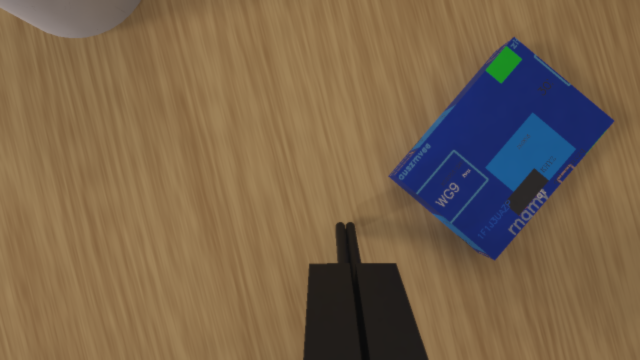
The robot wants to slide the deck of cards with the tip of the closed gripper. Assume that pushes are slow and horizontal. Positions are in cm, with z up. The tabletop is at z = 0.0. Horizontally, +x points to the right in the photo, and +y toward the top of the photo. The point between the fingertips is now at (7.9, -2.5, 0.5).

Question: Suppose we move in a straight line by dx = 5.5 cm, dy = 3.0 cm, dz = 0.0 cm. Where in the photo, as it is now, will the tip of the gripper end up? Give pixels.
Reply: (457, 167)

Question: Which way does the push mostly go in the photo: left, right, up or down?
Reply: right

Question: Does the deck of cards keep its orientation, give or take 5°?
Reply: Yes.

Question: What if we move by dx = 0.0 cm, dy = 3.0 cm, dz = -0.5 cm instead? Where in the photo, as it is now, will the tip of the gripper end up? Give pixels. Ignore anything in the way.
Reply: (344, 167)

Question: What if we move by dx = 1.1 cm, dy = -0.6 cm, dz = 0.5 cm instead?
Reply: (370, 243)

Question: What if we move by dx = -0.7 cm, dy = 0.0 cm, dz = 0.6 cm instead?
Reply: (331, 230)

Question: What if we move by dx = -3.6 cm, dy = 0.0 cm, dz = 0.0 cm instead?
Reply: (271, 228)

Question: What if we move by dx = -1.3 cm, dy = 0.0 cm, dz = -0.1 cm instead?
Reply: (317, 228)
